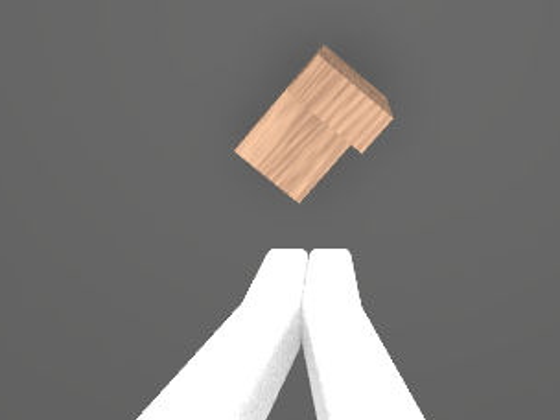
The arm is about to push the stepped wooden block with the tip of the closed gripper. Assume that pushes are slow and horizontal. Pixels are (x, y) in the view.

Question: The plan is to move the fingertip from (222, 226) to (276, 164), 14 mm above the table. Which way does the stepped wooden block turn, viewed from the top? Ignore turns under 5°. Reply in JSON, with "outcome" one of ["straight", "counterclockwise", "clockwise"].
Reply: {"outcome": "straight"}
